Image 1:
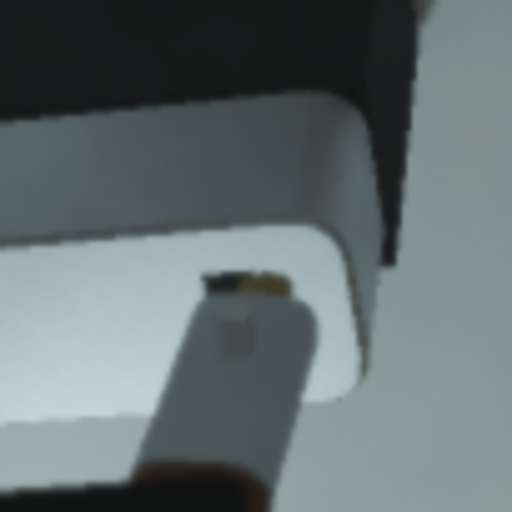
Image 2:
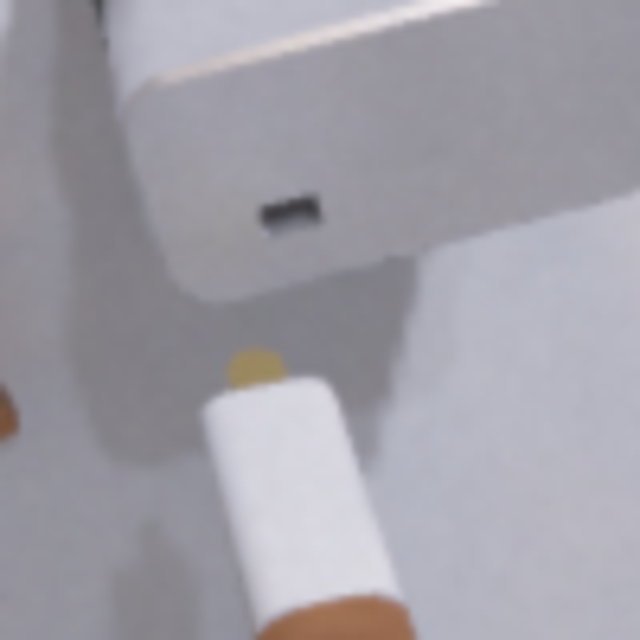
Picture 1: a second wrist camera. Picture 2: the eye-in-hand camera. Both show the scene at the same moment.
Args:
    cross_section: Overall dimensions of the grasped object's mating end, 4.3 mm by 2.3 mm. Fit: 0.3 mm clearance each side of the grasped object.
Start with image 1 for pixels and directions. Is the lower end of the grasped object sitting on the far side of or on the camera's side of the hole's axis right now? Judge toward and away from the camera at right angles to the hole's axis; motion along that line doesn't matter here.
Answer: Camera's side

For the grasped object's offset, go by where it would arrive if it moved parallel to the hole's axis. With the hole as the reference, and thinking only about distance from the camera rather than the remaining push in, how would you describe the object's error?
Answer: Closer to the camera than the target

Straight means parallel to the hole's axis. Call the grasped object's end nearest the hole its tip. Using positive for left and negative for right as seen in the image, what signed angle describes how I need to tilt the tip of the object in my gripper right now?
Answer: 4°

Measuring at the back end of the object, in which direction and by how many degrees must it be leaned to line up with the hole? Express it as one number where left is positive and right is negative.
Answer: -4°

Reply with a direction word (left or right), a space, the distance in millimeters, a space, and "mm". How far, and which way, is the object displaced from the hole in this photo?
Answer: right 3.5 mm

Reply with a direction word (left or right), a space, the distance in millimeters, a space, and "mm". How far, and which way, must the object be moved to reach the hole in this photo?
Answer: left 3.5 mm

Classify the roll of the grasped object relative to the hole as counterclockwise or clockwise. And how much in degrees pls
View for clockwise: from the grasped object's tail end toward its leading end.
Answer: Can't tell exactly from this view: somewhere between 24° clockwise and 7° counterclockwise. I'd look again from closer, or from another side.

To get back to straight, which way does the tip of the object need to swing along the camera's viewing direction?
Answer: Toward the camera

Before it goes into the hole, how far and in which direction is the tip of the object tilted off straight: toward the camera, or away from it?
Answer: 4° away from the camera

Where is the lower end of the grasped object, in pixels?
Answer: [272, 277]

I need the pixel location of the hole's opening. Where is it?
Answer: [229, 285]

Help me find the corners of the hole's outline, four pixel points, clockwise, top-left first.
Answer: [200, 274], [253, 269], [259, 296], [206, 300]

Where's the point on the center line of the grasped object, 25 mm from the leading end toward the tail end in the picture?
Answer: [217, 440]

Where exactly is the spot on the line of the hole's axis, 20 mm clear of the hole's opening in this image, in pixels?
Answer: [201, 421]

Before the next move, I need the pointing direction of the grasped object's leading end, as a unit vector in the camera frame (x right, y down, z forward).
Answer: [0.22, -0.53, 0.82]

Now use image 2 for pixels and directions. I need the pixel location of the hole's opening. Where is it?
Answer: [290, 216]

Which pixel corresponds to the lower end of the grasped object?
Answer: [249, 354]

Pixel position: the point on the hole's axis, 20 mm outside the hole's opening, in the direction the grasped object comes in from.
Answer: [322, 349]

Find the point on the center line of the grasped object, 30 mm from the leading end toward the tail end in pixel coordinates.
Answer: [324, 609]

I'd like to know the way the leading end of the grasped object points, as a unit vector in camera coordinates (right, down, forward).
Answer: [-0.22, -0.65, 0.72]

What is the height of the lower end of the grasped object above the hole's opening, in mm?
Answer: 8.5 mm

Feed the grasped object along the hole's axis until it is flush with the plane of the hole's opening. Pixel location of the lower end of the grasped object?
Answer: [239, 298]

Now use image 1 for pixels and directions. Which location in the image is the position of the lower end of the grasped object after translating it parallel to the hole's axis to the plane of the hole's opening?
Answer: [282, 222]
